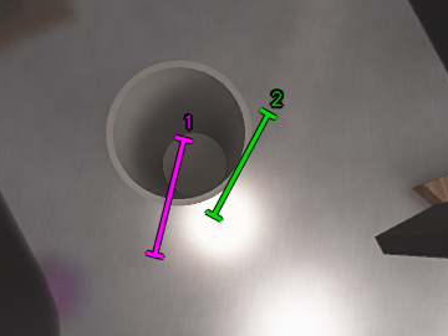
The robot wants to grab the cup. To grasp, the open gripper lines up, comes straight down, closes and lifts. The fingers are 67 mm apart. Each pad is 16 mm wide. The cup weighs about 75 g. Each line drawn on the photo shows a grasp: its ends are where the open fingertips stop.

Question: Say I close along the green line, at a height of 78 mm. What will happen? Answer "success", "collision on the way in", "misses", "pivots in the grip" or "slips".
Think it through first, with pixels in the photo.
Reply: Open fingertips: (213, 215) and (268, 114)
Way in: clear.
The fingers overlap it by 34 mm from their tips.
They meet a corner or a slope.
That's too steep for friction to hold.
Answer: slips
